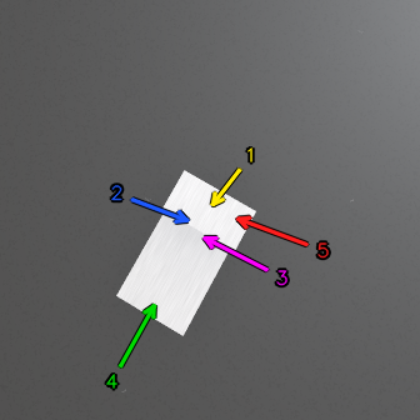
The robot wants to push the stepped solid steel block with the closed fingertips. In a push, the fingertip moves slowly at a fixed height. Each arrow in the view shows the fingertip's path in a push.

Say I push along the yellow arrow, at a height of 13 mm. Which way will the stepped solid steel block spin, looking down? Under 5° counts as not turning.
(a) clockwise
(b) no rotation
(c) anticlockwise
b
